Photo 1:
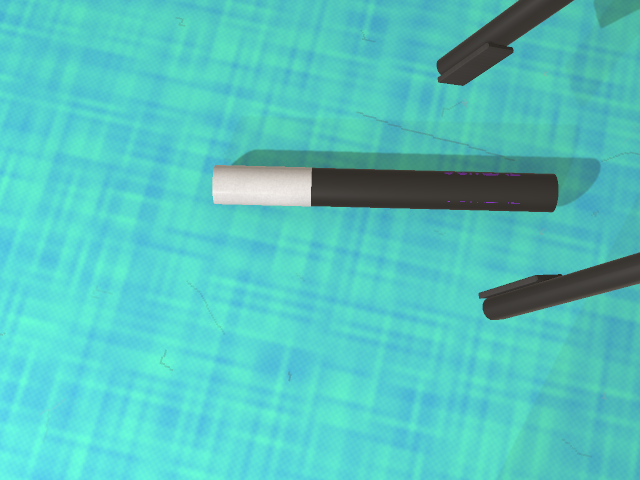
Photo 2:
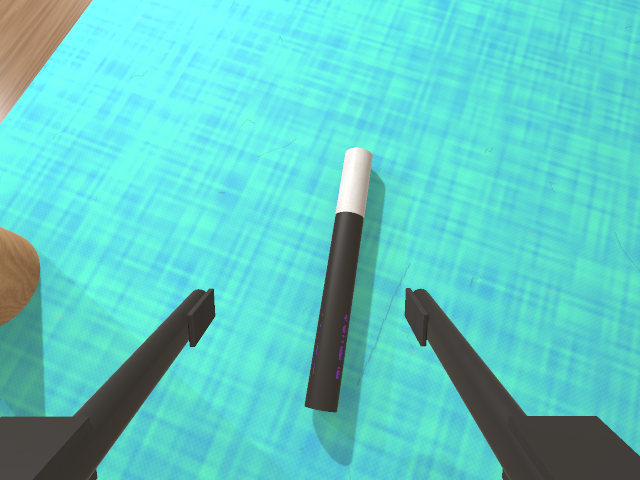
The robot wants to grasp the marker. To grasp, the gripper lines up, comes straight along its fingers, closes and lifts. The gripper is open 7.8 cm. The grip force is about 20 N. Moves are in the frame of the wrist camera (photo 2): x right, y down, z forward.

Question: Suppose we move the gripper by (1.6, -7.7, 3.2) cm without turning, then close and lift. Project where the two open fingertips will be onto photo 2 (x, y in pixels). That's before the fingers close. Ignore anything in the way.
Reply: (264, 134) and (422, 134)

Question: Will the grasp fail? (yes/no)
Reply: yes
